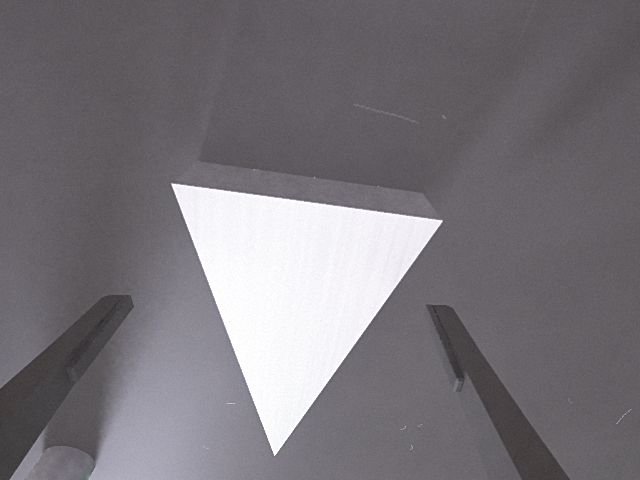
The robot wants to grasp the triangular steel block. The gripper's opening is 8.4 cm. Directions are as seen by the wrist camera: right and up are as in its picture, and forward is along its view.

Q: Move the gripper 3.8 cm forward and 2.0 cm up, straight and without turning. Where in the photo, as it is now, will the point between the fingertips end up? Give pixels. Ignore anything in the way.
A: (291, 236)

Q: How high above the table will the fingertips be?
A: -2.2 cm

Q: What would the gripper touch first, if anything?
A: The table

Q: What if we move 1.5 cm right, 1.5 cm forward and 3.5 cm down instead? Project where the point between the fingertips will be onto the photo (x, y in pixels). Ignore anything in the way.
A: (330, 402)
